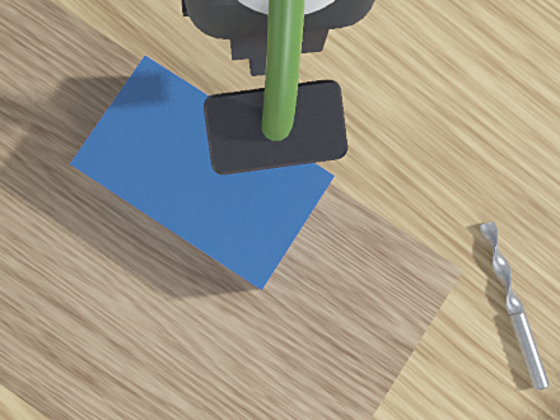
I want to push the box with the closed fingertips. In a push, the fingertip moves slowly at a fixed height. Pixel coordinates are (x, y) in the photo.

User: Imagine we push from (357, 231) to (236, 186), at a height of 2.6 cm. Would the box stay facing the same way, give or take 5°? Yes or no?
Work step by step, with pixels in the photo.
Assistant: In the photo, it goes mostly left.
The center of mass is at (204, 175).
The push's line passes through the center of mass.
Pushing left, through the center of mass, slides it with almost no turn.
Answer: Yes
